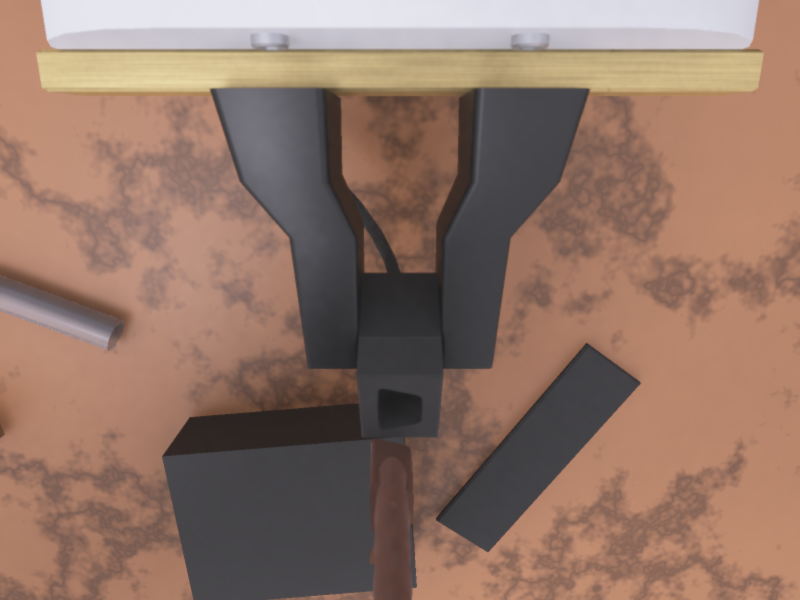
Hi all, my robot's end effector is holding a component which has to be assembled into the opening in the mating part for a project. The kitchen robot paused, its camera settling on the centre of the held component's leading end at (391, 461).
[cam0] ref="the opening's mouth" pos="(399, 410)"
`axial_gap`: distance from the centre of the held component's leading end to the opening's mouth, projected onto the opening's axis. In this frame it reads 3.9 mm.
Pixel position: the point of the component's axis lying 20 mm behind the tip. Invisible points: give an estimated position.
(392, 564)
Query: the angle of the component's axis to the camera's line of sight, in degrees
46°
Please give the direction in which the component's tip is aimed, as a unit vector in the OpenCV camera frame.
[-0.02, -0.50, 0.86]
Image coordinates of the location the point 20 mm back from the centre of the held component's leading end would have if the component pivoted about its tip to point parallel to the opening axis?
(390, 582)
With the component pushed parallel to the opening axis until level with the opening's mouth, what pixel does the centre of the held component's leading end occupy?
(391, 441)
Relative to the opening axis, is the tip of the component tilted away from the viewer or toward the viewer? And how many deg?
away, 15°
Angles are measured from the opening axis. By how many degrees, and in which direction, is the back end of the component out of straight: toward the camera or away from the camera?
15°, toward the camera
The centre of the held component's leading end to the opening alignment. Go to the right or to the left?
right
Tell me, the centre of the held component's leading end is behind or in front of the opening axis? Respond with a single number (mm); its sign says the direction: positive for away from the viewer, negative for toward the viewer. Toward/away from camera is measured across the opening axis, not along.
10.2
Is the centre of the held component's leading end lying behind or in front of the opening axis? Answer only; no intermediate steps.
behind
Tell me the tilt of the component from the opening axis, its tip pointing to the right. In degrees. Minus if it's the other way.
-1
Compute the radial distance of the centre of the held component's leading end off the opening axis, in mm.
10.3 mm
